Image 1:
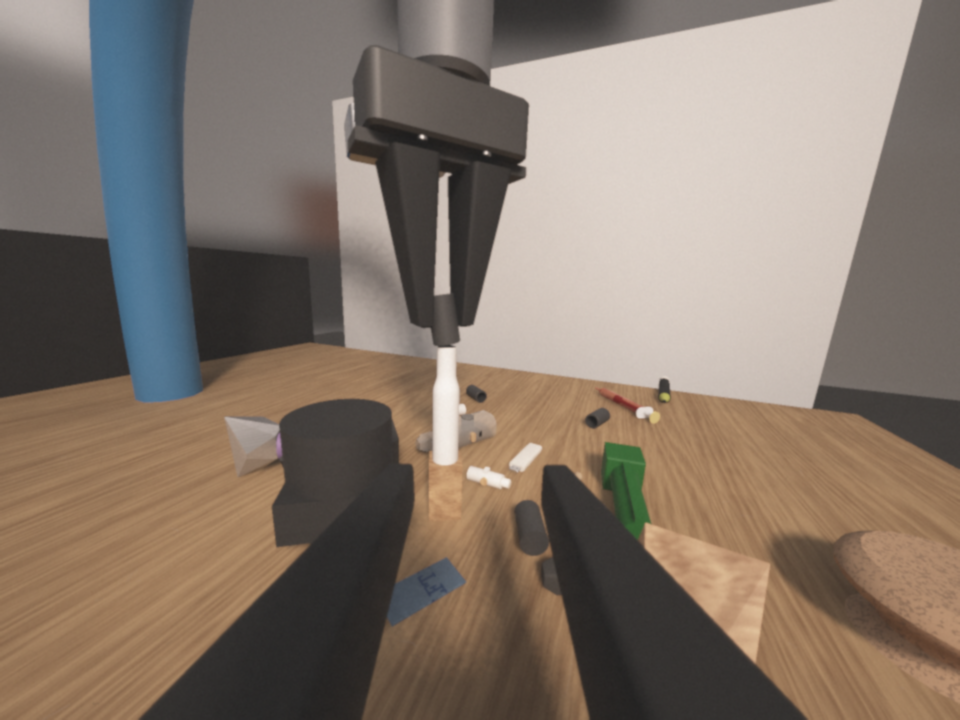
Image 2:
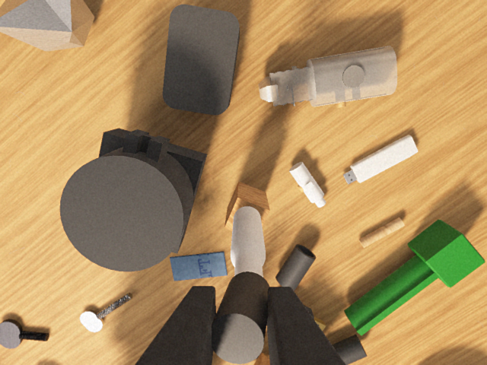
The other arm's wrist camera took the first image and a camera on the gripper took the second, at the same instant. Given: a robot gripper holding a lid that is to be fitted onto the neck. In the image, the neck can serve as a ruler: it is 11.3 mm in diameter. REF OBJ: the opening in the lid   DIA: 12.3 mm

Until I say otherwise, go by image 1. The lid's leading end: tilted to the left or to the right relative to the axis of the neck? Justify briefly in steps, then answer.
Leading end at [447, 342]
20 mm back along its center line: [441, 308]
If it were straight, that would be at [447, 308]
The difference has a component of 6.0 px to the left
At about 1.76 px/mm, that's 6.0 / 1.76 = 3.4 mm
Its back end leans asin(3.4 / 20) = 10° that way, so its leading end points to the right
=> right
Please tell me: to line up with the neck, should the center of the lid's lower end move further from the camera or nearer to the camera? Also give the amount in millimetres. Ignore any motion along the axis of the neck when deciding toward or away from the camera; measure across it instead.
0.0 mm
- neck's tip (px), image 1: [447, 346]
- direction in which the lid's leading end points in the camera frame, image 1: [0.13, 0.96, 0.24]
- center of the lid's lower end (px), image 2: [249, 291]
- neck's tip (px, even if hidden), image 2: [249, 288]
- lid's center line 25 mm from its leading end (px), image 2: [237, 333]
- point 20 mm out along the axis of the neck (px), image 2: [250, 323]
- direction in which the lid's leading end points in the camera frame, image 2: [0.15, -0.18, 0.97]
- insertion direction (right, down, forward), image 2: [0.00, -0.25, 0.97]
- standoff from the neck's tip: 2.2 mm
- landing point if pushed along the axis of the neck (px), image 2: [249, 288]
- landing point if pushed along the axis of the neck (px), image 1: [447, 346]
